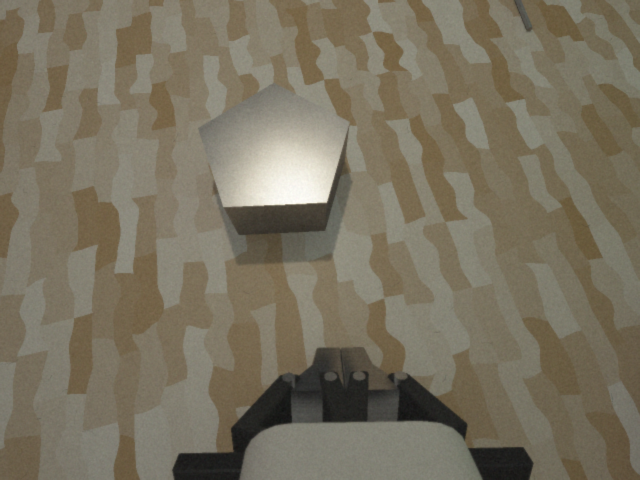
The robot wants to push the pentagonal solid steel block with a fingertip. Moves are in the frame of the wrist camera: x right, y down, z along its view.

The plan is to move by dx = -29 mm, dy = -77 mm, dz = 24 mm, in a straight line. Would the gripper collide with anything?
Yes
